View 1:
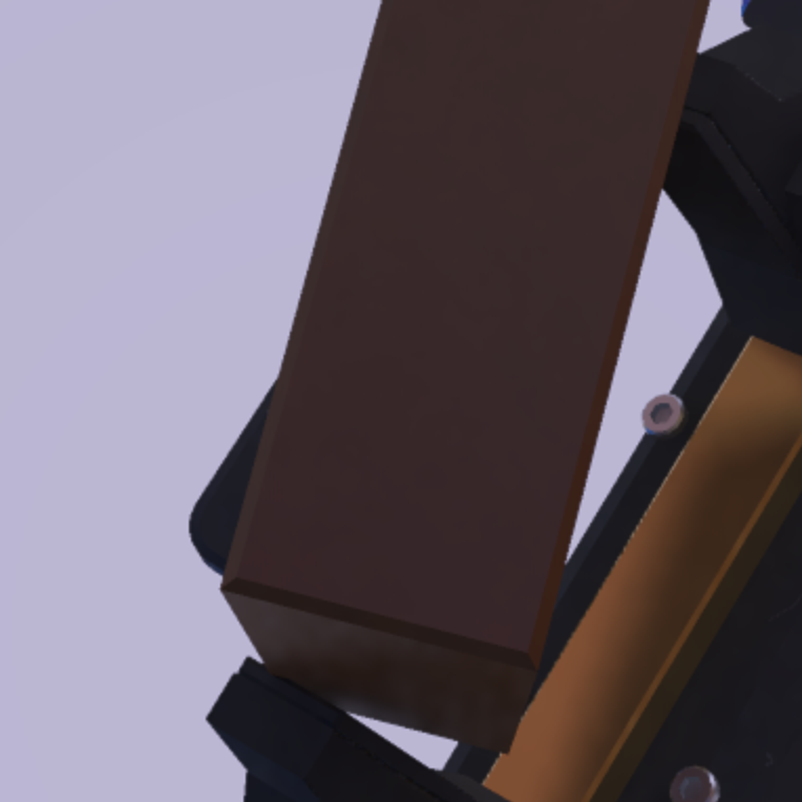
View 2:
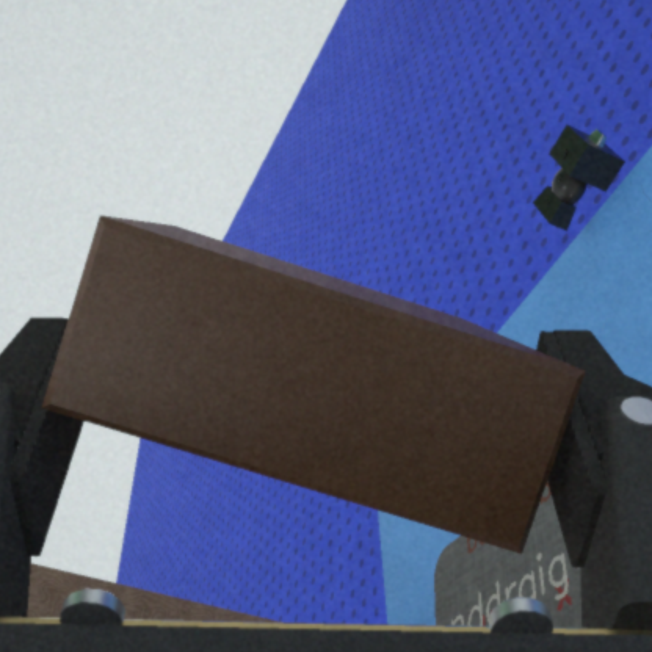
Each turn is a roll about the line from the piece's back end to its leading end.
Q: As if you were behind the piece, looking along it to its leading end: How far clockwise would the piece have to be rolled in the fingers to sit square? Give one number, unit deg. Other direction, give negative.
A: -16.5
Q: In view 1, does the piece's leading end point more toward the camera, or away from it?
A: toward
